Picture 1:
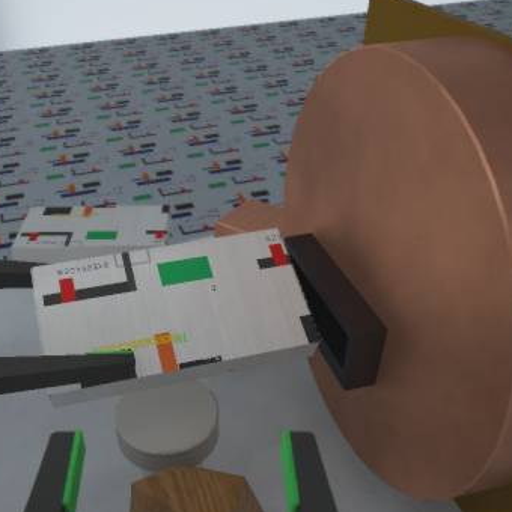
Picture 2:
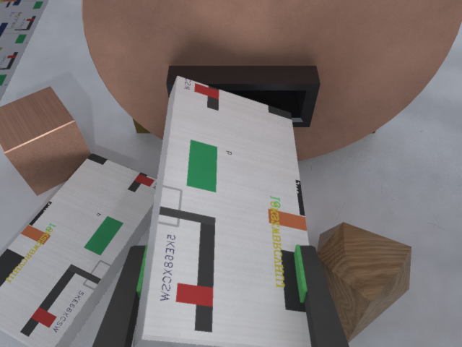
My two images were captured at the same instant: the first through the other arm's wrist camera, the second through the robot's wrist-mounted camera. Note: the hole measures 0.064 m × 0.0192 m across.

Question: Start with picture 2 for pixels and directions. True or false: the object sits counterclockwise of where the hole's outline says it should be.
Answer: False.

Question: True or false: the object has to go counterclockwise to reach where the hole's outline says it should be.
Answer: True.

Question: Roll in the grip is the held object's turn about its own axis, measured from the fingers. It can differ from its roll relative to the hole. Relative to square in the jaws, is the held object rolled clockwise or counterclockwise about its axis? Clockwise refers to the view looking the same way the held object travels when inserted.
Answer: clockwise

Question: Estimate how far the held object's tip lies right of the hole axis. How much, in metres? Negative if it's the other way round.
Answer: -0.0057

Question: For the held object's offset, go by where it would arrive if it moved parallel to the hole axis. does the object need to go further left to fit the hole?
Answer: no

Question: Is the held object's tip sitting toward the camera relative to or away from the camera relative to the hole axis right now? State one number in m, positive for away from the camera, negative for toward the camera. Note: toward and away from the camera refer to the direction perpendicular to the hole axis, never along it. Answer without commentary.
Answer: -0.0076
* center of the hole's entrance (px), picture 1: (312, 308)
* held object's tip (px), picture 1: (296, 290)
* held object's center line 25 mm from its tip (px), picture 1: (242, 299)
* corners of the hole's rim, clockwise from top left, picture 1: (287, 253), (346, 337), (340, 372), (285, 285)
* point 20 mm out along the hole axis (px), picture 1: (270, 316)
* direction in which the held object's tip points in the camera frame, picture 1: [0.97, -0.18, 0.17]
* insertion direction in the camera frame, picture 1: [0.97, -0.18, 0.17]
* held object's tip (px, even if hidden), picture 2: (231, 104)
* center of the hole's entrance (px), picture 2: (242, 106)
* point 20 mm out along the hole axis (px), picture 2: (243, 135)
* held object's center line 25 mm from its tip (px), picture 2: (231, 142)
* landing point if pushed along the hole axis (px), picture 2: (231, 96)
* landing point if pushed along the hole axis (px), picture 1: (308, 287)
